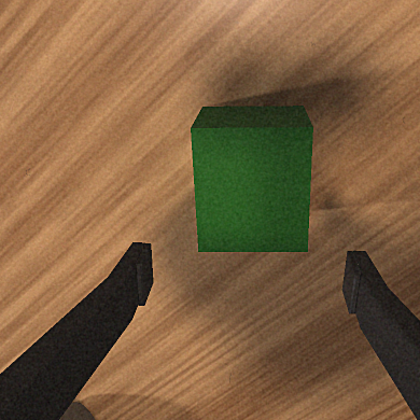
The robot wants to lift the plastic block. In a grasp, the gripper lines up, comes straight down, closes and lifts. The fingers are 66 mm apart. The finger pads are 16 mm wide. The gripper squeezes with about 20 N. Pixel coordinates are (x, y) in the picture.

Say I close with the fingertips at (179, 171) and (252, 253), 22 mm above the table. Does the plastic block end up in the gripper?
No.
